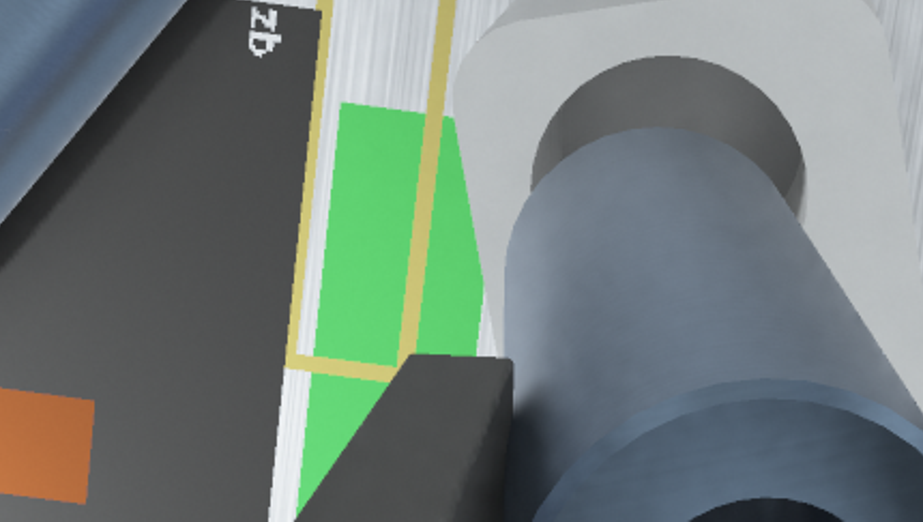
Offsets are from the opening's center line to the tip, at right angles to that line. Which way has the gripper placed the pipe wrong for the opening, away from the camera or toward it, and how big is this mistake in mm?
Away from the camera, 2 mm.

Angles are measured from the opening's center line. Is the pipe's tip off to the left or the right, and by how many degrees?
The left, 8°

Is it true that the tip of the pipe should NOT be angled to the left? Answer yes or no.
yes

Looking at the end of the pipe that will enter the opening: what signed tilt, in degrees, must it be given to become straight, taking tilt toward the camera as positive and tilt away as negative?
3°
